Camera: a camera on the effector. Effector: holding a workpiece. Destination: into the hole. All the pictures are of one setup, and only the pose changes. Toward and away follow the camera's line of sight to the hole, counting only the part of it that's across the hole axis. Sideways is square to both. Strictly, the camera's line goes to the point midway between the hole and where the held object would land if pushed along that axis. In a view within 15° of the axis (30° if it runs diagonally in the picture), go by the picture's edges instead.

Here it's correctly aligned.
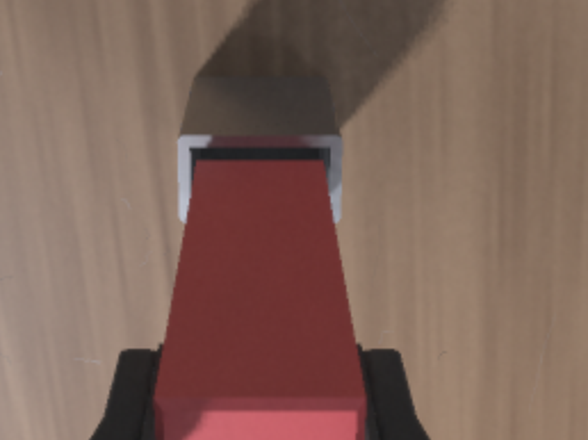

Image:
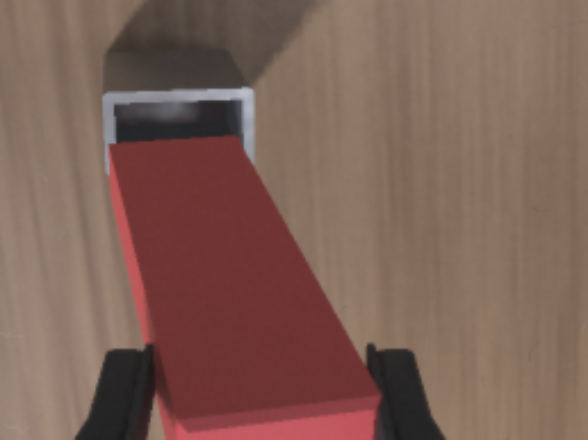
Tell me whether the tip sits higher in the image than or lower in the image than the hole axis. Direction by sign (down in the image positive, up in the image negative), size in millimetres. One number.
0
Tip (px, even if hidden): (172, 162)

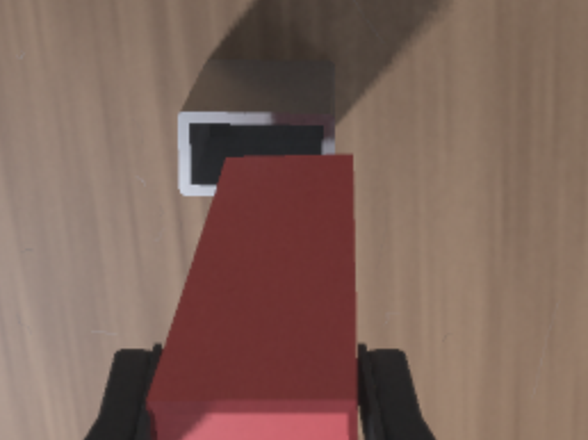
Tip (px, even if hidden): (291, 179)

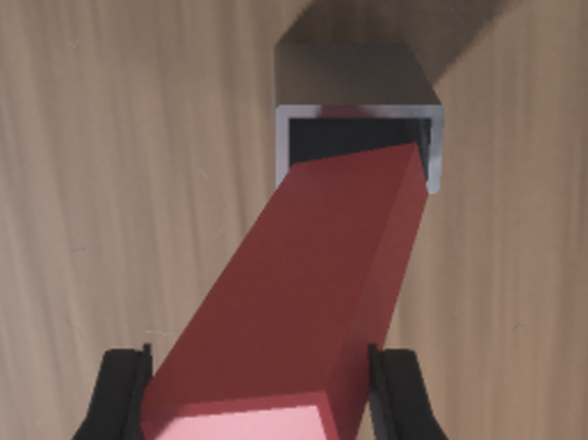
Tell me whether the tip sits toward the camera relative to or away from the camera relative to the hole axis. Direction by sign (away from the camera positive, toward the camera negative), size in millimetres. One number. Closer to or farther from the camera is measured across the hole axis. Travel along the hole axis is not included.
+5
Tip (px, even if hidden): (361, 176)

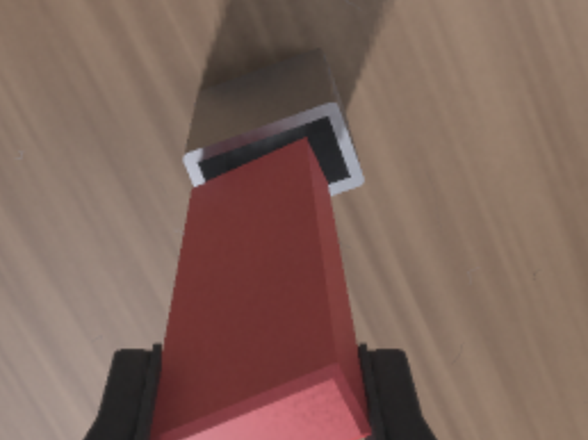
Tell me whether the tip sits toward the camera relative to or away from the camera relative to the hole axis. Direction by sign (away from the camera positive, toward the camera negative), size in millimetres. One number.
+2
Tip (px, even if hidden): (259, 184)

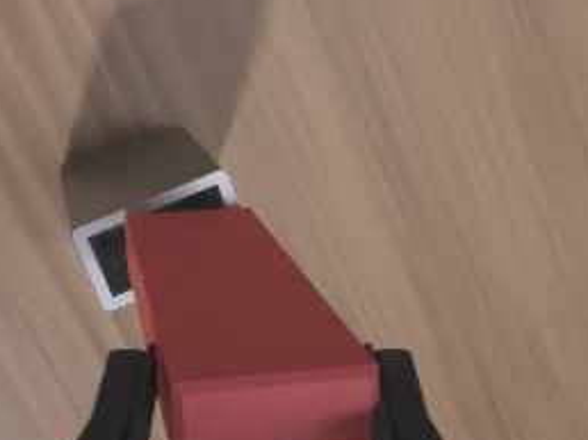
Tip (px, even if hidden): (188, 235)

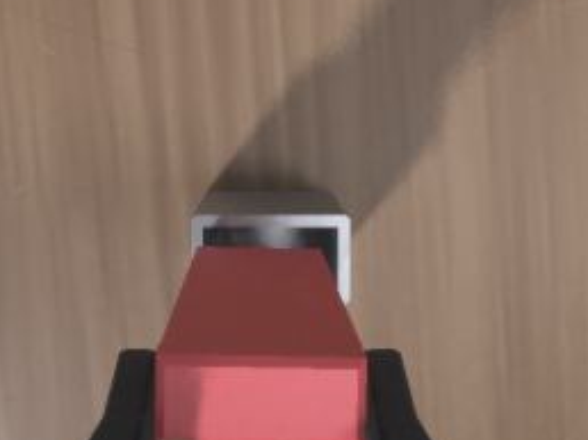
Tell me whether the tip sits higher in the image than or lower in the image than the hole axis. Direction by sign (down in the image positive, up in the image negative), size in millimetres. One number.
+2
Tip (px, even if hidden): (258, 272)

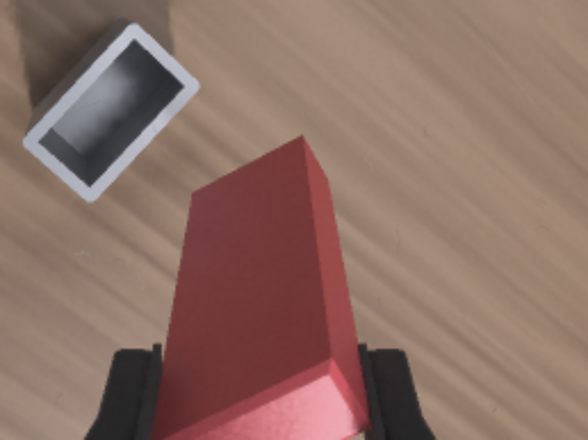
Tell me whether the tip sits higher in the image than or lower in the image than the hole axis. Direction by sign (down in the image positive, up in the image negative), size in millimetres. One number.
+15
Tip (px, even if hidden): (260, 184)
